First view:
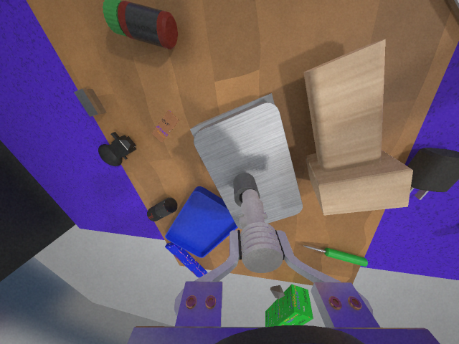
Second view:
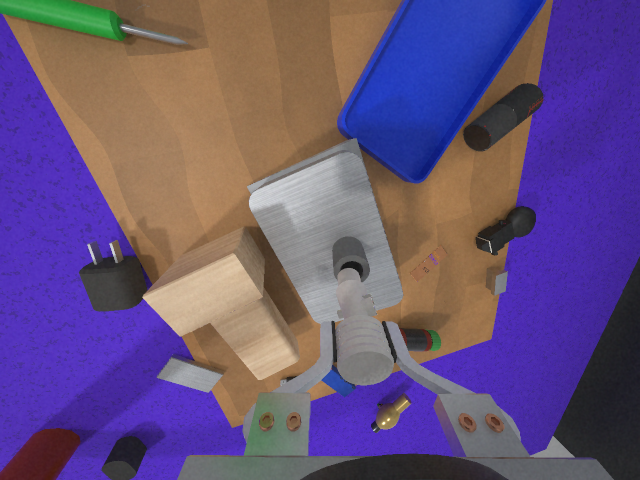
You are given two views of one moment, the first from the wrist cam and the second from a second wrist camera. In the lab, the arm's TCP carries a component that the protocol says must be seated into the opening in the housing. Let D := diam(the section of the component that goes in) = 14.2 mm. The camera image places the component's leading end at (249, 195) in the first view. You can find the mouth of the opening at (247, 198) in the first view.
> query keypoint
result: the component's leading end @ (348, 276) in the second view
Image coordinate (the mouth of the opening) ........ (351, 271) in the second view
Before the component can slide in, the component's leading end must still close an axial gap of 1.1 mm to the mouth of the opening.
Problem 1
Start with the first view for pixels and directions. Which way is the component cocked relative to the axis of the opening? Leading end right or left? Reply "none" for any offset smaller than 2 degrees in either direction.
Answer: none
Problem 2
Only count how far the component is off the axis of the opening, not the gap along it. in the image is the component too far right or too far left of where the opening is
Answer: too far right
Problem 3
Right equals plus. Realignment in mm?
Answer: -2.9 mm
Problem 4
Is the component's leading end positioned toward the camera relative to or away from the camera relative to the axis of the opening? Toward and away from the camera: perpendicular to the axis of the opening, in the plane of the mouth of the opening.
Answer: Toward
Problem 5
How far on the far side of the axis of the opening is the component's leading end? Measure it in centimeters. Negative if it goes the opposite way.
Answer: -0.29
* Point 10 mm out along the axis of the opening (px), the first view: (248, 205)
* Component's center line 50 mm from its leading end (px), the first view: (259, 244)
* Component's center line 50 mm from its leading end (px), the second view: (361, 345)
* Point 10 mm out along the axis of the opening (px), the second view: (353, 280)
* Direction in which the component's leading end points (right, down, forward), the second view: [0.00, -0.44, 0.90]
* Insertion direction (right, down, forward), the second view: [0.02, -0.44, 0.90]
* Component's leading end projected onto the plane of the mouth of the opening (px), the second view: (348, 275)
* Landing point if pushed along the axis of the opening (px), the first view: (249, 195)
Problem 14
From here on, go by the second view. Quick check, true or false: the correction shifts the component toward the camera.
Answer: True
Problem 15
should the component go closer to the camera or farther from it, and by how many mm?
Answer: closer to the camera, 2.9 mm
